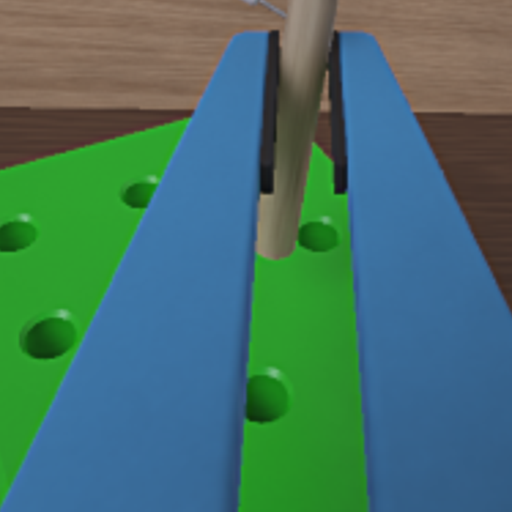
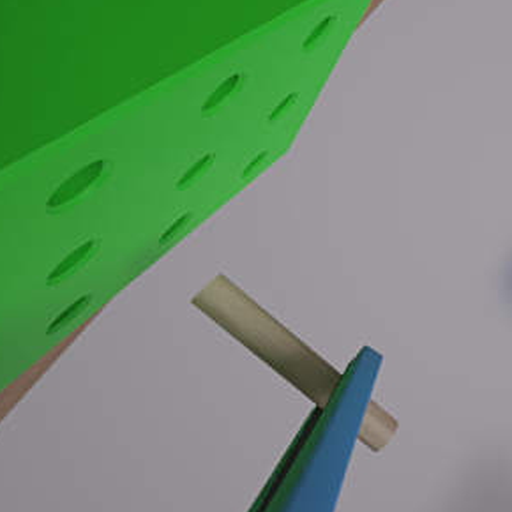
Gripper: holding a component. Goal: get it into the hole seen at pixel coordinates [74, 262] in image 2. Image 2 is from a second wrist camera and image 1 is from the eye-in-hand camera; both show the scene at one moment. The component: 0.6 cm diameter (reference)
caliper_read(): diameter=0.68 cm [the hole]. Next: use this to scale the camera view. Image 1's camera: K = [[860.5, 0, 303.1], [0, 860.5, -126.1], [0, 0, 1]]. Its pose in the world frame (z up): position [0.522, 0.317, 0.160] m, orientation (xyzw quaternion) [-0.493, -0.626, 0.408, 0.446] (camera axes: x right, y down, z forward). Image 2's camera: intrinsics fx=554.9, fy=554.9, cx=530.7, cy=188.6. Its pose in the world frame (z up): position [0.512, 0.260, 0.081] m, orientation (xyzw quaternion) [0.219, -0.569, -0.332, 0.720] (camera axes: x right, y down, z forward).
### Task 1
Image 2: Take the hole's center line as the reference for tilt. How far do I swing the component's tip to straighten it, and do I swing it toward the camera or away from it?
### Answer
3°, away from the camera
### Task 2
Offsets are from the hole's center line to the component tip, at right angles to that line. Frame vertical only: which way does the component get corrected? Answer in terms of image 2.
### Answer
Toward the bottom
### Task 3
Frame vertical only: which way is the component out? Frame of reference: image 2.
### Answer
Toward the top
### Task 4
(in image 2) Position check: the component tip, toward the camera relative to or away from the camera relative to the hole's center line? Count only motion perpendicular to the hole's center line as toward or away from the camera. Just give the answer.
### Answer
Away
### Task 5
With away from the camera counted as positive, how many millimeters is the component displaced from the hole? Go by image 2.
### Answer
9.1 mm
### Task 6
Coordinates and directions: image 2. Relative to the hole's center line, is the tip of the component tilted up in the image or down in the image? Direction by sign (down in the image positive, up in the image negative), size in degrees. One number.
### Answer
-4
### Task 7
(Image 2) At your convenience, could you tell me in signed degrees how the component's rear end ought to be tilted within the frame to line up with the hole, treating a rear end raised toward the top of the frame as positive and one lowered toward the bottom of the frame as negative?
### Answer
+4°
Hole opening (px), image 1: (262, 393)
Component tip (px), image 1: (273, 242)
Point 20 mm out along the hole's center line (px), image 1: (269, 270)
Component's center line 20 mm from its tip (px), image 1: (294, 118)
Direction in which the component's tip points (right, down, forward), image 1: [-0.14, 0.94, 0.32]
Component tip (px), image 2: (206, 287)
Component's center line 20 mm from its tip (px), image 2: (301, 366)
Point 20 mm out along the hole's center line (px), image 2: (200, 349)
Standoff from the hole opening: 13.6 mm
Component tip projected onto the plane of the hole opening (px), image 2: (131, 234)
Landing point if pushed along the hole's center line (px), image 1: (268, 320)
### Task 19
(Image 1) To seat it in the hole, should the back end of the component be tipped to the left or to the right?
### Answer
left
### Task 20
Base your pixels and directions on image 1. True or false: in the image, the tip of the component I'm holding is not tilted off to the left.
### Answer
False
